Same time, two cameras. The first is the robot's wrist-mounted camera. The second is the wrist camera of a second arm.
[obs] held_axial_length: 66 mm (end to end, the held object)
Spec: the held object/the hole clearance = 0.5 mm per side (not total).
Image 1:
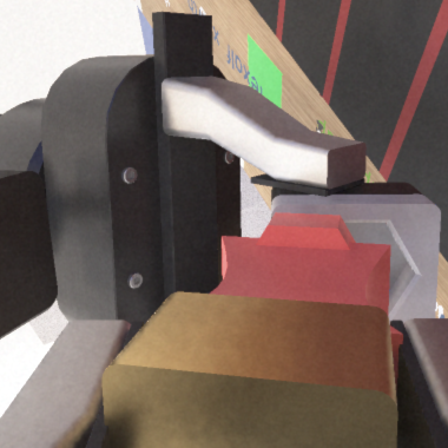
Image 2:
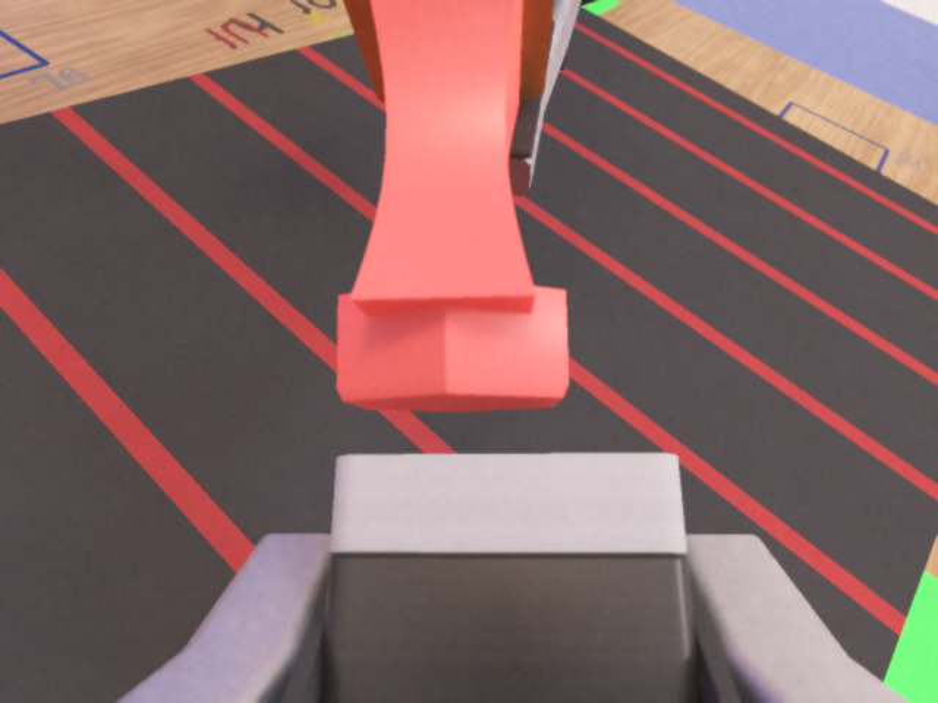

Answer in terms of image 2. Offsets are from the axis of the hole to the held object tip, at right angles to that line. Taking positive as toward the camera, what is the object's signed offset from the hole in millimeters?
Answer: +11.6 mm
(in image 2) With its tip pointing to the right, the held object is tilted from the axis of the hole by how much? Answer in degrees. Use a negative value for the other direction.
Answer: 0.7
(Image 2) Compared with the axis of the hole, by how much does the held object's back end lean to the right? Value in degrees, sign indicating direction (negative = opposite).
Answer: -0.7
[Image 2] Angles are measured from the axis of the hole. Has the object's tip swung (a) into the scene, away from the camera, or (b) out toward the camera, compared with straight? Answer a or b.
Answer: a
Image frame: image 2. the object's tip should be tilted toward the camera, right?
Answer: yes
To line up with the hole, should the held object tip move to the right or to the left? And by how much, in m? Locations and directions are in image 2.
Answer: right, 0.0059 m
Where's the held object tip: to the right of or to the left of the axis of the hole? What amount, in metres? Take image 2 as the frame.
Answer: left, 0.0059 m
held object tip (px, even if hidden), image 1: (307, 265)
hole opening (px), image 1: (354, 275)
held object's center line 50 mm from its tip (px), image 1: (269, 395)
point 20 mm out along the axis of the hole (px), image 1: (370, 313)
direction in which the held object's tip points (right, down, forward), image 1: [0.19, -0.17, 0.97]
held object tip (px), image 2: (456, 404)
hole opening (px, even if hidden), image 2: (505, 482)
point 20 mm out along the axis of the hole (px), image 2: (503, 335)
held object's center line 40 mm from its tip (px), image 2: (453, 83)
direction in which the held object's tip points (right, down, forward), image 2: [0.01, 0.99, -0.16]
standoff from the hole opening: 0.0073 m
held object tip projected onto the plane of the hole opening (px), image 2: (455, 467)
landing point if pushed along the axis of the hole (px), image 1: (305, 253)
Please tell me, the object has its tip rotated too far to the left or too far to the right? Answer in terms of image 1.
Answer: Too far to the right.
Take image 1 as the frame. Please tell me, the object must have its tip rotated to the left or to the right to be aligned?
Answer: To the left.
